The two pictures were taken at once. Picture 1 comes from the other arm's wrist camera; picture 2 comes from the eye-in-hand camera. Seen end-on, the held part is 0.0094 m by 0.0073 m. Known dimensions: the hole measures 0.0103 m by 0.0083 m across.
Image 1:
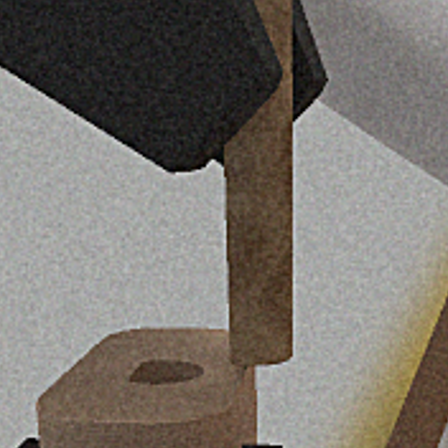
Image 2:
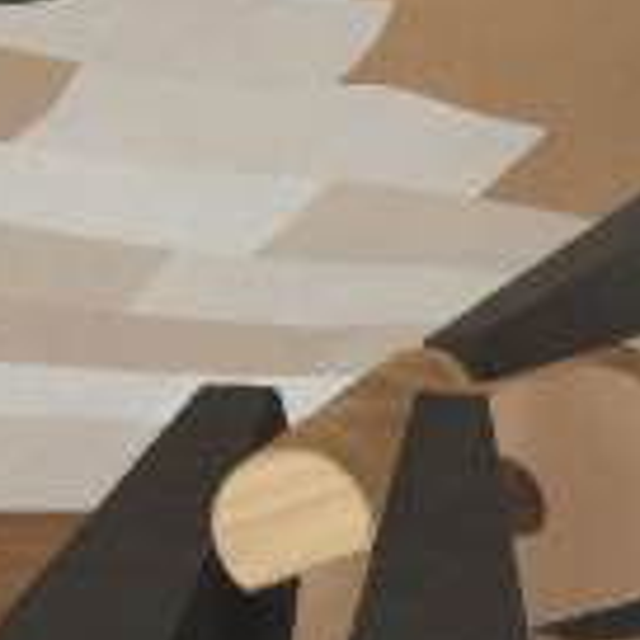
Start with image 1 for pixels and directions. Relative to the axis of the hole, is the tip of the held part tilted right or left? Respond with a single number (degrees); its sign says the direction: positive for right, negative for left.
0.6
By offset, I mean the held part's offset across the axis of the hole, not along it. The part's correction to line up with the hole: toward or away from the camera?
Toward
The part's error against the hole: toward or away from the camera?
Away
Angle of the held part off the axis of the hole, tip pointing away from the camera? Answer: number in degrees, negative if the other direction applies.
-1.1
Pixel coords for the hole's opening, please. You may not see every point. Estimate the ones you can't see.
(160, 371)
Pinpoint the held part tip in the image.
(254, 357)
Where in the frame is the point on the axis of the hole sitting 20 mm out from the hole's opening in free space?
(152, 197)
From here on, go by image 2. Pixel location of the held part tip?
(421, 400)
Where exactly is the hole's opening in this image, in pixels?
(486, 510)
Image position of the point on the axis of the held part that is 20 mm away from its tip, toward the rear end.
(377, 444)
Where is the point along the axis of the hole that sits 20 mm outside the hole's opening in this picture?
(457, 567)
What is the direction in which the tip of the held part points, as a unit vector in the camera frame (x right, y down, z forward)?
[0.07, -0.17, 0.98]
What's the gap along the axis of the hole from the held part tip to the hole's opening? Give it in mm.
1.5 mm
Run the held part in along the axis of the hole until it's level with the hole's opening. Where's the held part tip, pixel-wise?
(424, 398)
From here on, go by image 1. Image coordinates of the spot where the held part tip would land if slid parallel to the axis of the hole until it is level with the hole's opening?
(254, 368)
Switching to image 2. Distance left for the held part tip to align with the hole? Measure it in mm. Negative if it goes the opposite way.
-5.3
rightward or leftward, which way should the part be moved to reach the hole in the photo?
rightward
